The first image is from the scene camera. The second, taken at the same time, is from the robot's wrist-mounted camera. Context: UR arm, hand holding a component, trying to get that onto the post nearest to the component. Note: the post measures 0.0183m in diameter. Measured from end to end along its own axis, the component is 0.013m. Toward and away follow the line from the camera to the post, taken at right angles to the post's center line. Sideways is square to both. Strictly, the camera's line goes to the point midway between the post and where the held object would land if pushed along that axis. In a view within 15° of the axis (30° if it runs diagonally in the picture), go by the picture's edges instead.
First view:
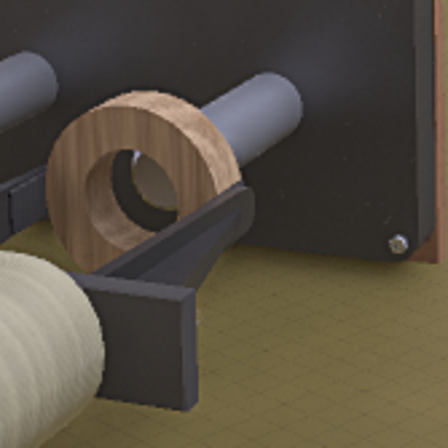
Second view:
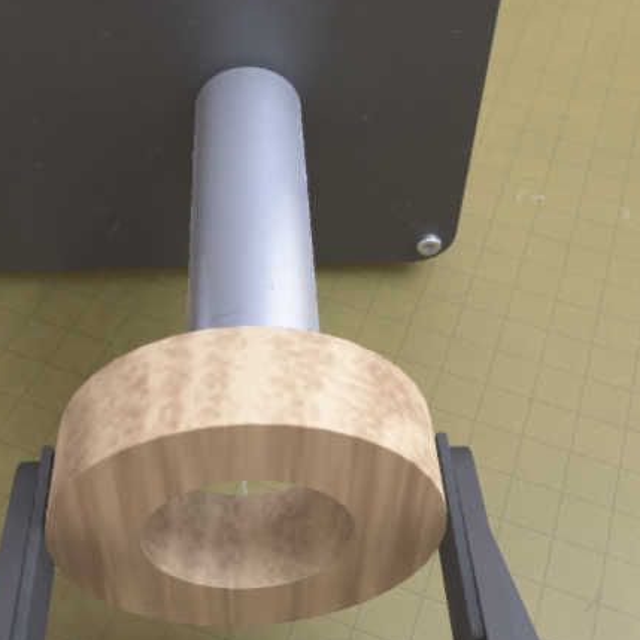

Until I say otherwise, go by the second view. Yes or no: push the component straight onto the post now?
Yes. It's lined up and straight, so push it straight on.
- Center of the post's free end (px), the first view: (161, 176)
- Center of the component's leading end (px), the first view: (156, 184)
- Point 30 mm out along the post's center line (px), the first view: (100, 215)
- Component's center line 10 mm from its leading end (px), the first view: (136, 196)
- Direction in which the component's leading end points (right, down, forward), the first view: [0.38, -0.14, 0.92]
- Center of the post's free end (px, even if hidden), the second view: (255, 427)
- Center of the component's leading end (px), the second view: (247, 442)
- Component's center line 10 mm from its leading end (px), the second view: (248, 514)
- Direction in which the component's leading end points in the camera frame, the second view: [-0.07, -0.67, 0.74]
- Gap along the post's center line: 1.0 mm
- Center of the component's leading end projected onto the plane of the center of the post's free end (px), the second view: (247, 435)
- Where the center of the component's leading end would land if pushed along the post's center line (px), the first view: (158, 182)

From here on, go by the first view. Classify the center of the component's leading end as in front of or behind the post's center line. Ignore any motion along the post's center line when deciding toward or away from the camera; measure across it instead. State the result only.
Behind

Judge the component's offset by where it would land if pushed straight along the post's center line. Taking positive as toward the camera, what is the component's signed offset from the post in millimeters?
-1.8 mm
